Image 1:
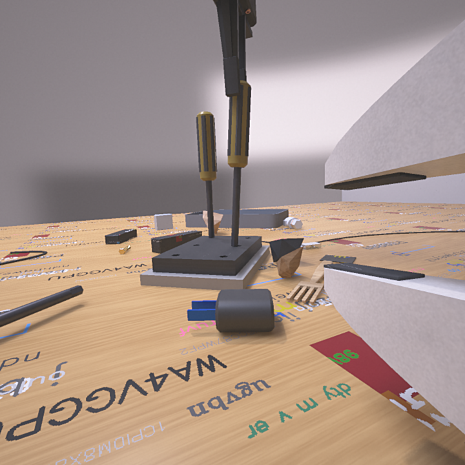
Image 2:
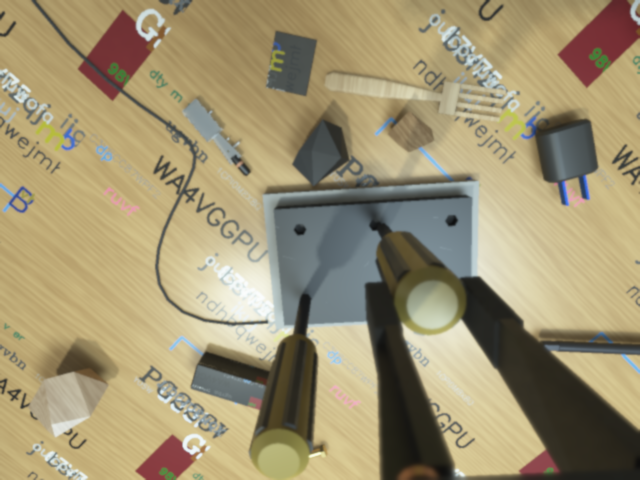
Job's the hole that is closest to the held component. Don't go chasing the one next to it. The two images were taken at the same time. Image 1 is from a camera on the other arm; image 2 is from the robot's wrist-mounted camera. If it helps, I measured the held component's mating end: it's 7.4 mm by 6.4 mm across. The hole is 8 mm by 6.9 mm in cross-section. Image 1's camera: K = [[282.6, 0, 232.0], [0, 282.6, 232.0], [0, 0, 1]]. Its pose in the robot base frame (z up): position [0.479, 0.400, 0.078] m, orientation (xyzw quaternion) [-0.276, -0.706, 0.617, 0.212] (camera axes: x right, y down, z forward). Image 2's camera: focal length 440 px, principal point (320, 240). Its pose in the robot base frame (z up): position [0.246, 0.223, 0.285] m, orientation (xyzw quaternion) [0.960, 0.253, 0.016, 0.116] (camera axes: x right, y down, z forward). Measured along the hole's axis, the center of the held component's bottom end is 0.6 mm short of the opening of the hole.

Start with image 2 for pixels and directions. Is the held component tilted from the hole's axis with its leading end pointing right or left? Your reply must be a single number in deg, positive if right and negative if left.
1
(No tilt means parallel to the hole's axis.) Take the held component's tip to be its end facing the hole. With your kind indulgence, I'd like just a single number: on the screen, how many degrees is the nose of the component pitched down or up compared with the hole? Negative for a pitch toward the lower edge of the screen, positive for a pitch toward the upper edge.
-4°
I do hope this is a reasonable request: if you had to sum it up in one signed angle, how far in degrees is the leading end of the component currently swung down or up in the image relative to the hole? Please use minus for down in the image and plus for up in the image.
-4°
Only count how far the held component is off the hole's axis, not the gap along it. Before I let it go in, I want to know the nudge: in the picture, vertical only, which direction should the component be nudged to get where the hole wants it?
Up
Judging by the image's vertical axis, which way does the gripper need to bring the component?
Up
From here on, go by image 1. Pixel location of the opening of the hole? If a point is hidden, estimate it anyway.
(237, 245)
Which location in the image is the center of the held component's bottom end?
(234, 246)
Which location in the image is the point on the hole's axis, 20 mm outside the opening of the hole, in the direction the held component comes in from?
(237, 226)
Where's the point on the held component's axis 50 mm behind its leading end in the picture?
(236, 195)
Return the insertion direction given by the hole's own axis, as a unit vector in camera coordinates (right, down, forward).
[0.04, 0.99, 0.15]
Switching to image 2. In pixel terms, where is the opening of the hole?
(375, 225)
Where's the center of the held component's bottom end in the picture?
(382, 228)
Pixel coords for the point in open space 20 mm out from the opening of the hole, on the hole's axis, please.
(378, 232)
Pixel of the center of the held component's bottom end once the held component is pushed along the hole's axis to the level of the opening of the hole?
(382, 228)
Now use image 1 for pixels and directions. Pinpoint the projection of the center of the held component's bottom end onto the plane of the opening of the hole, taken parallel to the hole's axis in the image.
(234, 246)
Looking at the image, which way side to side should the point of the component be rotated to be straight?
Right
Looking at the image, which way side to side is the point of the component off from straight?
Left
